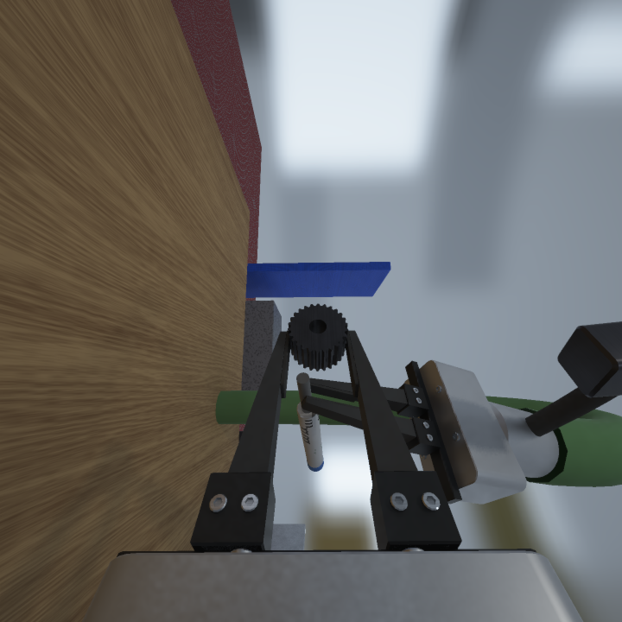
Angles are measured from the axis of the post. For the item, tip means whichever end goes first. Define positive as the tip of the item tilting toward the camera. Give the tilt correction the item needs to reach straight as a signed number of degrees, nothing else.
8

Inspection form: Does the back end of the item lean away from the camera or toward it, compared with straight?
The back end leans 8° toward the camera.

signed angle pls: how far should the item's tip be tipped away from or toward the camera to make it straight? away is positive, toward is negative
-8°

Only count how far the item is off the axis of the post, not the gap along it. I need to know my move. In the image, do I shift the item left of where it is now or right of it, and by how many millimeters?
Left of it, 10.0 mm

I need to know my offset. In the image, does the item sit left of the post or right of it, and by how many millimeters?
Right of it, 10.0 mm

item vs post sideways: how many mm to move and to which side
10.0 mm, left
